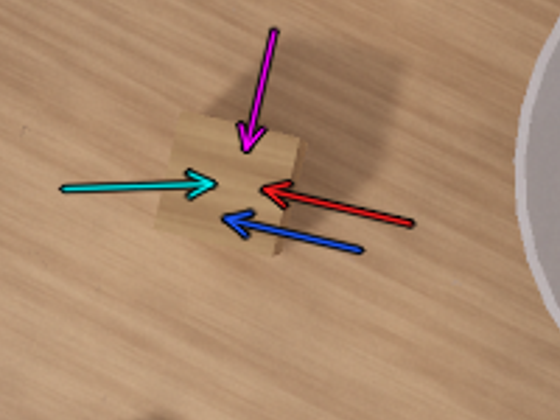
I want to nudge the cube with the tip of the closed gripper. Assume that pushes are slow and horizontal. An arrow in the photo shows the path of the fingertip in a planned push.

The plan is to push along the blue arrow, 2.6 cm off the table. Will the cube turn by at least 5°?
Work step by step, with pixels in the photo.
The push goes from (360, 250) to (226, 219).
In the photo, it goes mostly left.
The center of mass is at (233, 184).
The push's line passes below the center of mass.
Pushing left, below the center of mass, turns it clockwise.
Answer: Yes.
